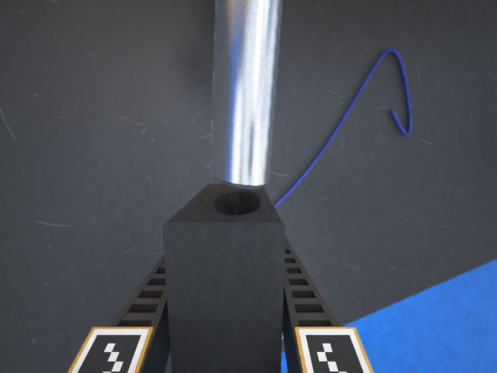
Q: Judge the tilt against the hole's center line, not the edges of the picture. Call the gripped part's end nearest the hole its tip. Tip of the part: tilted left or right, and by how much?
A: Left by 3°
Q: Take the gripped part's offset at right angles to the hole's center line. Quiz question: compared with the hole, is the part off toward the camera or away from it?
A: Toward it
